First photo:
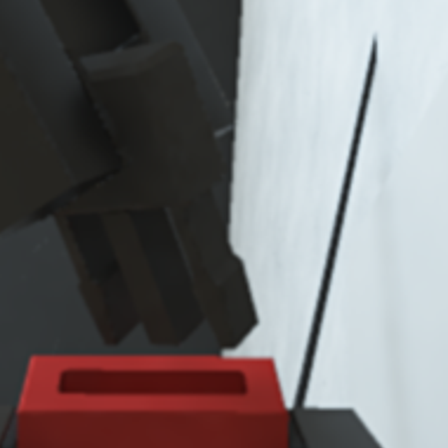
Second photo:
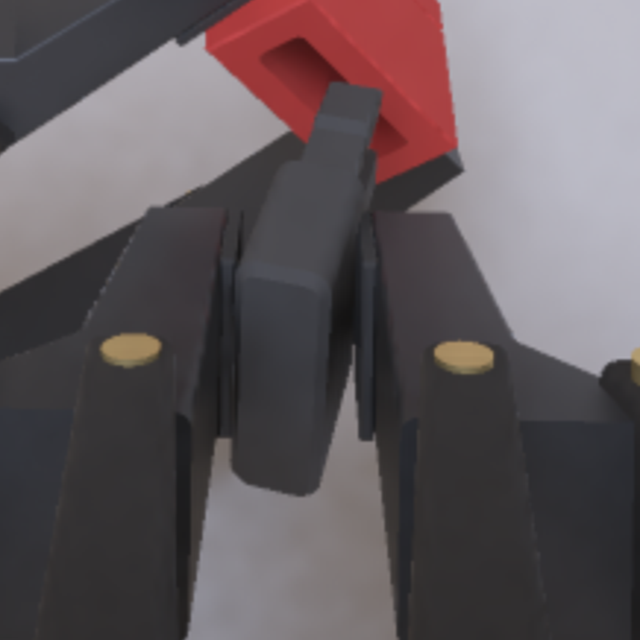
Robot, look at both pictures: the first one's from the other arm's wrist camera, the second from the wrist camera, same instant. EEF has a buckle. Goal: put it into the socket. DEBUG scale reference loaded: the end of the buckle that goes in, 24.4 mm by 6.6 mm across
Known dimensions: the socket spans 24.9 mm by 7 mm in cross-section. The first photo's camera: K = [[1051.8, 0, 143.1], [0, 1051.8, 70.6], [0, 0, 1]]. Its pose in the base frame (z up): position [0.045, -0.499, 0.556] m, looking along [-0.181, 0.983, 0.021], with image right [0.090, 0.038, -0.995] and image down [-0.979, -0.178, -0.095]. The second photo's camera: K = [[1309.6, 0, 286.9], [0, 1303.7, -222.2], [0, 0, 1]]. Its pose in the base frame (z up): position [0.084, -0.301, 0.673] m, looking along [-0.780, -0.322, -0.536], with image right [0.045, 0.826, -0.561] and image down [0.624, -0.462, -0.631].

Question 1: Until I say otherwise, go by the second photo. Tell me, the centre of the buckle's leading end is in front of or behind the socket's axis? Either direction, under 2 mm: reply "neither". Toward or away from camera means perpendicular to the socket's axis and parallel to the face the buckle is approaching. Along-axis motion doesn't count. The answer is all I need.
behind
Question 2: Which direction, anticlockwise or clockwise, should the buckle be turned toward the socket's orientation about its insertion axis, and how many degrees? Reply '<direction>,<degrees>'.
anticlockwise,36
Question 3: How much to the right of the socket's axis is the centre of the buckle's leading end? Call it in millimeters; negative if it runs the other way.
+2
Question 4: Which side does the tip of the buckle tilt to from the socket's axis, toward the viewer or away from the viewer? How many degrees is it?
away, 15°
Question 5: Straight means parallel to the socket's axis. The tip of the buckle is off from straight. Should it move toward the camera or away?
toward
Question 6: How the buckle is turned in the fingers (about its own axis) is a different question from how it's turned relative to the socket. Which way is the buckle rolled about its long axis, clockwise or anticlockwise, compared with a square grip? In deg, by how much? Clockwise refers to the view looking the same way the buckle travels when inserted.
clockwise, 2°
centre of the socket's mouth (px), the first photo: [152, 381]
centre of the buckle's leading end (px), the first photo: [179, 333]
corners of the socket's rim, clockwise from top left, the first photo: [61, 369], [244, 370], [249, 395], [56, 394]
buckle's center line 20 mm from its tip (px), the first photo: [127, 197]
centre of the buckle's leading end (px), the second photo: [351, 160]
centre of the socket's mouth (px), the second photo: [335, 101]
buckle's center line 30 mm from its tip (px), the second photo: [295, 330]
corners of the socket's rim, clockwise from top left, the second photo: [255, 57], [301, 34], [411, 143], [366, 164]
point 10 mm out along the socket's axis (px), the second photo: [337, 164]
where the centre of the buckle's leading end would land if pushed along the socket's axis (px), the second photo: [349, 117]
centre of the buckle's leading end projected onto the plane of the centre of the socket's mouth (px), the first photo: [179, 382]
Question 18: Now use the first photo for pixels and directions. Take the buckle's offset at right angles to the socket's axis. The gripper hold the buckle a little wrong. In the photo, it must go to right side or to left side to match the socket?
Left side
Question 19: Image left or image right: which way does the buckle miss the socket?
Image right
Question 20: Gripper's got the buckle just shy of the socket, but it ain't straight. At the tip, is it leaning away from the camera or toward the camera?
Away
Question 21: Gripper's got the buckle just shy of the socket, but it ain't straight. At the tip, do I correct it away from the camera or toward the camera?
Toward
